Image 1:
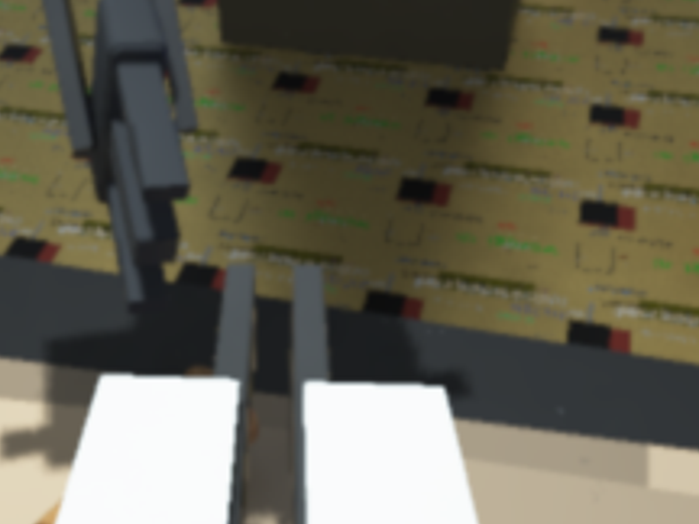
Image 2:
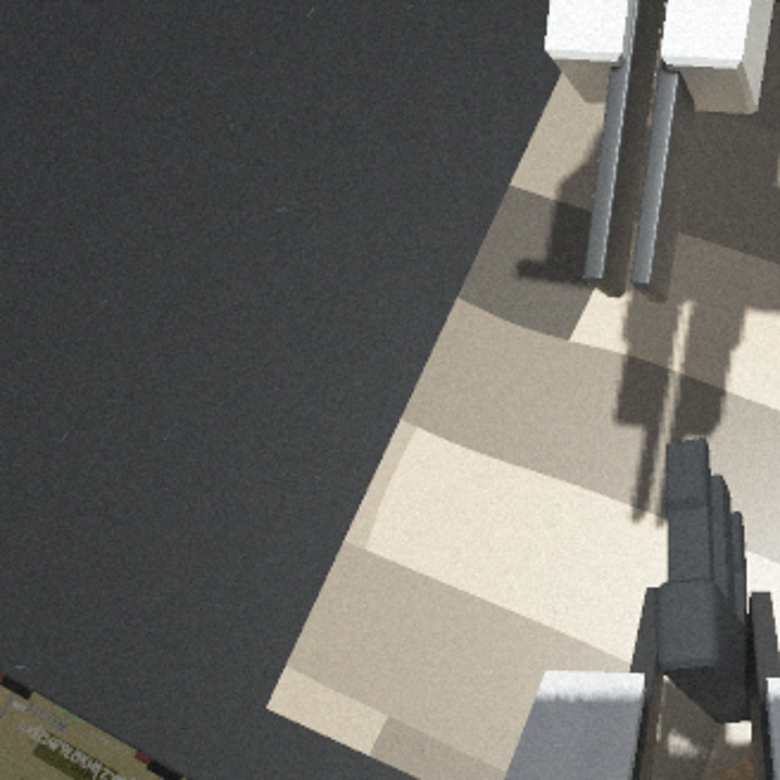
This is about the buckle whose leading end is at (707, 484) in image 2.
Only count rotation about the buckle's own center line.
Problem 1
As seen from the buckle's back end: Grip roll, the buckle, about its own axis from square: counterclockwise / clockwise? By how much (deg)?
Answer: 15 degrees counterclockwise
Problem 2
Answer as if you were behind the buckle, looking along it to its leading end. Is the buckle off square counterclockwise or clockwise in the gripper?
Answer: Counterclockwise
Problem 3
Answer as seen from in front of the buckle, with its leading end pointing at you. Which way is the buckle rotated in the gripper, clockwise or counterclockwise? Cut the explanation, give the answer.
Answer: Clockwise
